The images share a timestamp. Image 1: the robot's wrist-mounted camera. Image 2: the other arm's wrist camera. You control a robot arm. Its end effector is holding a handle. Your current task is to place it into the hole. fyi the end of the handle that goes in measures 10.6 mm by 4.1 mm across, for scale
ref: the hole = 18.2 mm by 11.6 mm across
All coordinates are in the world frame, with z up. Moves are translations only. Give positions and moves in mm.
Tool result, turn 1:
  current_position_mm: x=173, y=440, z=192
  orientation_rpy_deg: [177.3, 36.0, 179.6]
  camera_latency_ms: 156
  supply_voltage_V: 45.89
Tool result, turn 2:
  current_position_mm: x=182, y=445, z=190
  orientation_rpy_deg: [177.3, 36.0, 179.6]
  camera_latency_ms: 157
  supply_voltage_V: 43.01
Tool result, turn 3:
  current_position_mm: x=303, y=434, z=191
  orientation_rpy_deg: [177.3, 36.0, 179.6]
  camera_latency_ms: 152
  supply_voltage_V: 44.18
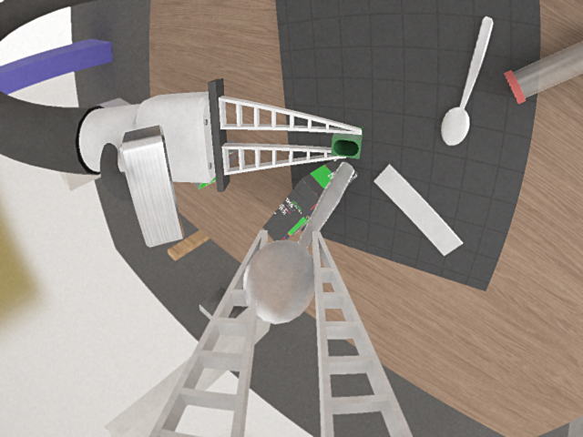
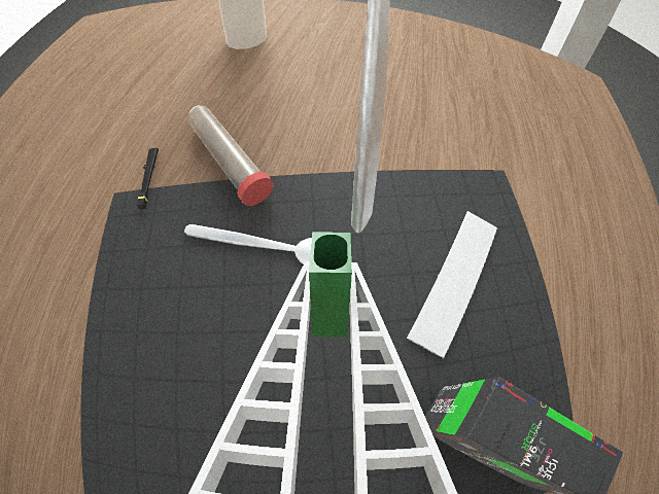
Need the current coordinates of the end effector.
x=303, y=434, z=191
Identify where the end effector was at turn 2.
x=182, y=445, z=190
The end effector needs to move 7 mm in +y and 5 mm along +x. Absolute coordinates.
x=308, y=441, z=191
